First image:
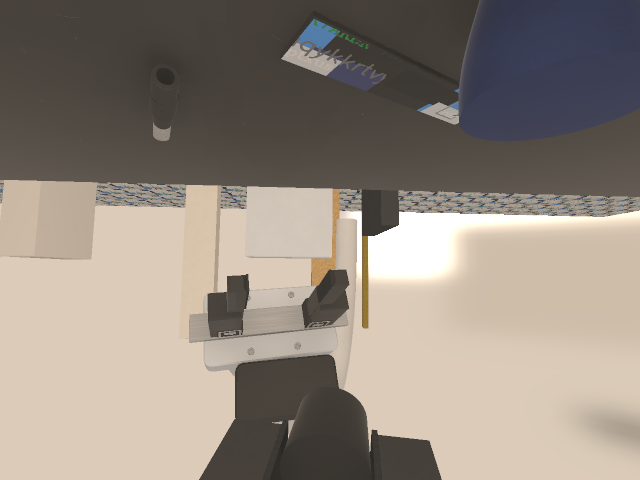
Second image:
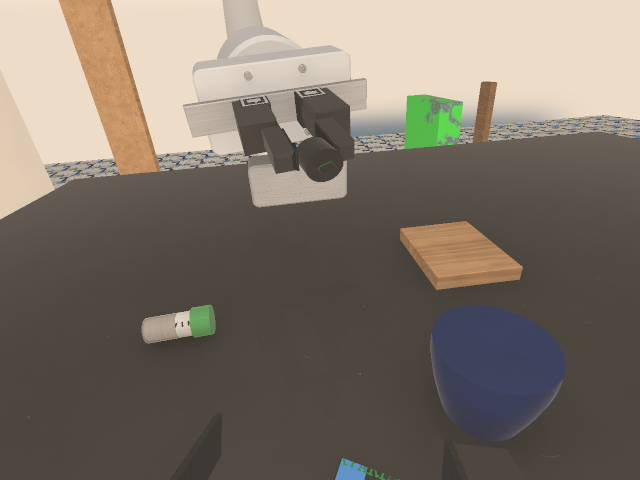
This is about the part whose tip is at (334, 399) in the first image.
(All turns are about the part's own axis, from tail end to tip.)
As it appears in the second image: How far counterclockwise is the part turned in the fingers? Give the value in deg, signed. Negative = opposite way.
12
